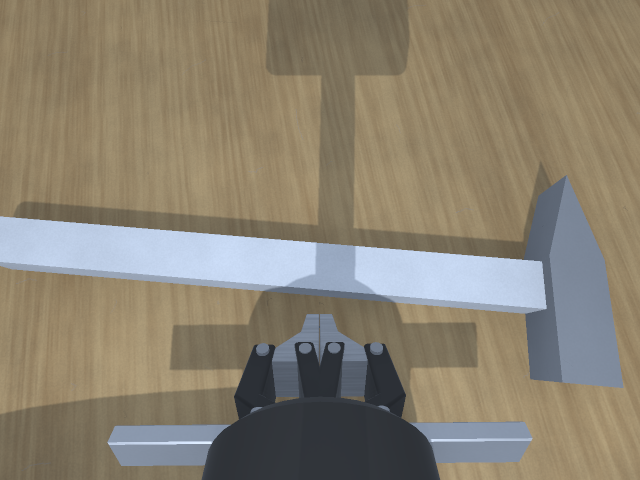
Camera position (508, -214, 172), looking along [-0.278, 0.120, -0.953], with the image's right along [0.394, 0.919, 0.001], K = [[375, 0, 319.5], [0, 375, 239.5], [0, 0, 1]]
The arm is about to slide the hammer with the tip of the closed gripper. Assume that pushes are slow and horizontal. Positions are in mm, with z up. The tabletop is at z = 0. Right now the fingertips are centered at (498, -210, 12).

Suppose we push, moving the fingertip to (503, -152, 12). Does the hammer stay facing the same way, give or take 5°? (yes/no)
no

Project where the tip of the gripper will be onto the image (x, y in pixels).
(445, 288)
